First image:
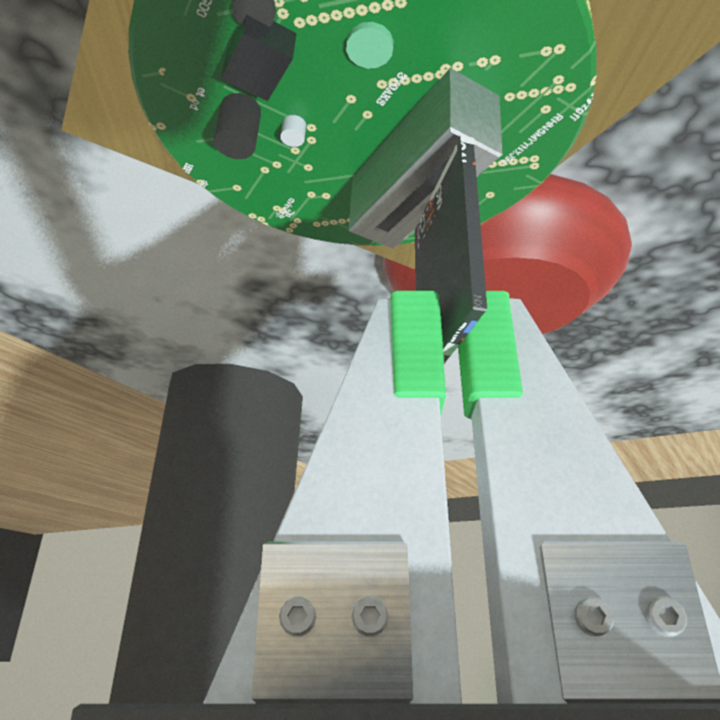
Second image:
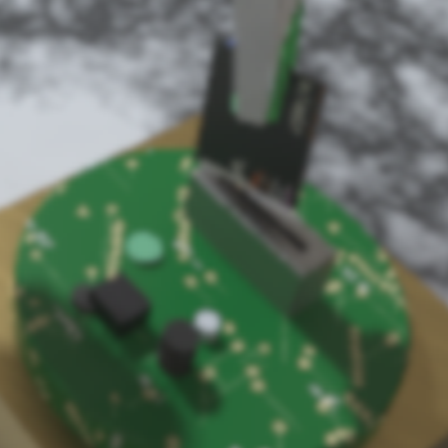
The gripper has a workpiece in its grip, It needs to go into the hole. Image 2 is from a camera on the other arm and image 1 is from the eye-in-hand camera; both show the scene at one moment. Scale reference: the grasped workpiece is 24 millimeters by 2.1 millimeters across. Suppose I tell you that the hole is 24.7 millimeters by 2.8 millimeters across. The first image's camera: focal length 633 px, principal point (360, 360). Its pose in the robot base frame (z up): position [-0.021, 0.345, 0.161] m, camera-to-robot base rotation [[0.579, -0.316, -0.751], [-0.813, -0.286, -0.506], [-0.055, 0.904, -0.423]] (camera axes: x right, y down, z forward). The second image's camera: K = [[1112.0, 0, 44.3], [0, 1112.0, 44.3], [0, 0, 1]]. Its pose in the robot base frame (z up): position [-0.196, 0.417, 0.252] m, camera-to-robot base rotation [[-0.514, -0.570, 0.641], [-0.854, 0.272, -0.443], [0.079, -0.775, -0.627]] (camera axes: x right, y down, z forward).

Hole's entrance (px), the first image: (418, 197)
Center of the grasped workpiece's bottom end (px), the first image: (441, 187)
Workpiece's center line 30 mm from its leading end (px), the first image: (448, 338)
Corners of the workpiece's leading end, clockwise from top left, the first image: (460, 134), (473, 137), (424, 231), (414, 229)
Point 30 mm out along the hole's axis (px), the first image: (415, 344)
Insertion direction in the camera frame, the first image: [0.05, -0.90, 0.42]
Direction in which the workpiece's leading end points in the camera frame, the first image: [0.02, -0.89, 0.46]
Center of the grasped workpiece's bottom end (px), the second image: (244, 183)
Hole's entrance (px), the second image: (262, 210)
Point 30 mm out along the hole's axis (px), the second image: (294, 102)
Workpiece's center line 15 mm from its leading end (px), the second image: (256, 128)
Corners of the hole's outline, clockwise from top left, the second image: (217, 175), (226, 170), (311, 246), (301, 252)
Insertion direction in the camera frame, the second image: [-0.08, 0.78, 0.63]
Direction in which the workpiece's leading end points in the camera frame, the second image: [-0.05, 0.80, 0.59]
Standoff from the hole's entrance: 2.1 mm
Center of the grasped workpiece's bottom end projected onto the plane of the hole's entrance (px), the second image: (242, 190)
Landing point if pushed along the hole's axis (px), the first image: (441, 178)
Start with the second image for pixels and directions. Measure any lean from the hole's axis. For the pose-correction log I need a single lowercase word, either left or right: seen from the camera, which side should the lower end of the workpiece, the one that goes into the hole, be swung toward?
left
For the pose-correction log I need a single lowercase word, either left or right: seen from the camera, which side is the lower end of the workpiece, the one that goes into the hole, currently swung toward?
right
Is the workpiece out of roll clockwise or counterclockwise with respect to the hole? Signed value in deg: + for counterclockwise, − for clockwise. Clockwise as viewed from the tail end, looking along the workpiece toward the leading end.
17
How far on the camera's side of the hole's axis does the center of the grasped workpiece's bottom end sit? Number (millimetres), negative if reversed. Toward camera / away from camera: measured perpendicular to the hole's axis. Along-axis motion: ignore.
-3.9
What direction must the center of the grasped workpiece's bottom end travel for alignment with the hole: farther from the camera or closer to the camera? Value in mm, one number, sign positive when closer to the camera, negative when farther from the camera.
3.9
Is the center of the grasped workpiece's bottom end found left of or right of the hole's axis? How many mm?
Left, 5.1 mm
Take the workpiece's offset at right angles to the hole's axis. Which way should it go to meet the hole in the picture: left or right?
Right
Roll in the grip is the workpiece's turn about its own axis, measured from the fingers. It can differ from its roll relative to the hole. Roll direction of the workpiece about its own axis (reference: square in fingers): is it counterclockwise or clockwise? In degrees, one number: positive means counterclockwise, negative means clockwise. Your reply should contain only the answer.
-13
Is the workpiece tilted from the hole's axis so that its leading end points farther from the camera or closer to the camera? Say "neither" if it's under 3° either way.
neither
